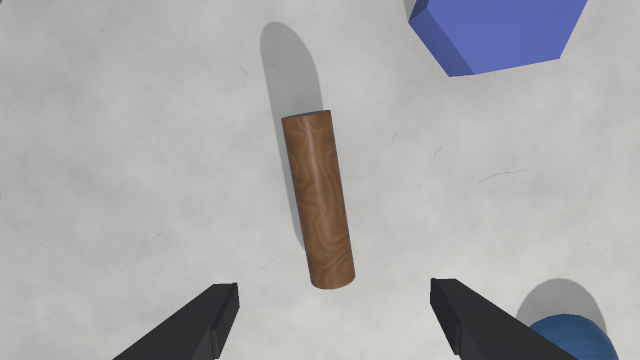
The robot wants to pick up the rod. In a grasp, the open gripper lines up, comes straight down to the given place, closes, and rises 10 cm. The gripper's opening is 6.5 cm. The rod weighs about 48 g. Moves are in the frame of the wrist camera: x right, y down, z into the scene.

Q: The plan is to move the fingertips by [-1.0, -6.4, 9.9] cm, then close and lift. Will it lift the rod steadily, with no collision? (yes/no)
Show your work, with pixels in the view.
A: Open fingertips: [258, 139] and [365, 135]
Their height above the table: 1.8 cm
Way in: clear.
The fingers overlap it by 1.2 cm from their tips.
Width at the pads: 2.9 cm
Once gripped, the pads press on it about 15° from head-on.
Weight: about 48 g
Center of mass: [320, 200], 4.1 cm horizontally from the middle of where it's gripped
The pads can hold that.
Answer: yes

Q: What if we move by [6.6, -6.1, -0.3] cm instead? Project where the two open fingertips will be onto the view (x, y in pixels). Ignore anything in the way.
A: [434, 115] and [633, 108]

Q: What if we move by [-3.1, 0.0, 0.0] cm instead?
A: [149, 294] and [339, 290]

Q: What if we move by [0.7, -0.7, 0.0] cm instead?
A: [259, 274] and [451, 270]
